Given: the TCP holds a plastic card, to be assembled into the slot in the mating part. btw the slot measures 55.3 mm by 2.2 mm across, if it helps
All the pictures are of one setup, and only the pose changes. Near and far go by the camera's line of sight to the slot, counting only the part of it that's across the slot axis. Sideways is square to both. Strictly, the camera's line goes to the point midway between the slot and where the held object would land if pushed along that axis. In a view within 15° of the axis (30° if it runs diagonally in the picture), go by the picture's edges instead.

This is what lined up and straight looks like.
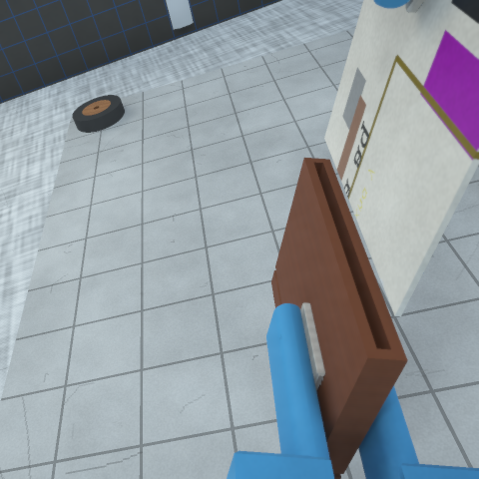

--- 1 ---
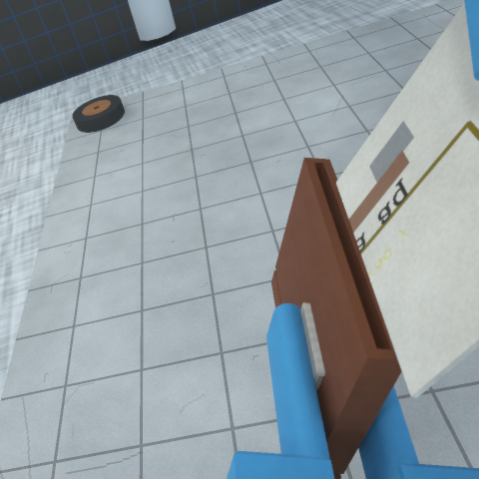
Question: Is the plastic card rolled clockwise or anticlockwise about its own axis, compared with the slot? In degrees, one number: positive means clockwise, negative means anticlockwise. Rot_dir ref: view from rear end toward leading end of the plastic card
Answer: +2
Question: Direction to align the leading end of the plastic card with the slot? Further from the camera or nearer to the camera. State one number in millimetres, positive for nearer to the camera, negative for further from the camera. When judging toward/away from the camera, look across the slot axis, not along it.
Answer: -10.5
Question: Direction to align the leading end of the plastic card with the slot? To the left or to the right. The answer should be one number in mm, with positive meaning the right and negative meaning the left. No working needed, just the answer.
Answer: -5.4
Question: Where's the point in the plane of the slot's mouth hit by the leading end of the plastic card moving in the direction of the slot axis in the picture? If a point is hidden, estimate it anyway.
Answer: (361, 278)

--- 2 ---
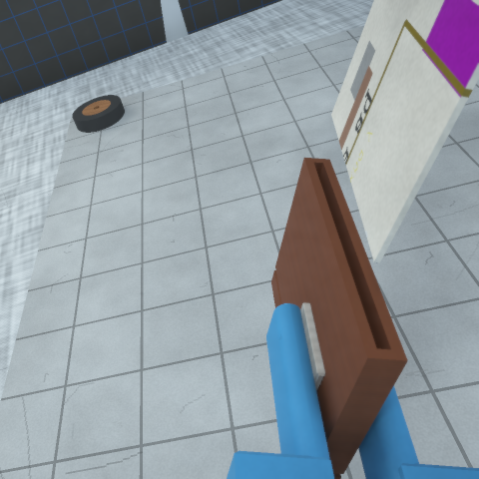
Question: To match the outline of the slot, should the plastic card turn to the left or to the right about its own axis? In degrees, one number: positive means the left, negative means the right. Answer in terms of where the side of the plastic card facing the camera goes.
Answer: -5
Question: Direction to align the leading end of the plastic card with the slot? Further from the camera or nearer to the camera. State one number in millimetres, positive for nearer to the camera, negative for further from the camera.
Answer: +6.0
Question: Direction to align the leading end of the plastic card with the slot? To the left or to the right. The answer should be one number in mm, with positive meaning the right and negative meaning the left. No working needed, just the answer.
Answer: +2.8
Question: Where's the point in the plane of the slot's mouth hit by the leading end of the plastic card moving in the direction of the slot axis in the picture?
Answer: (336, 216)
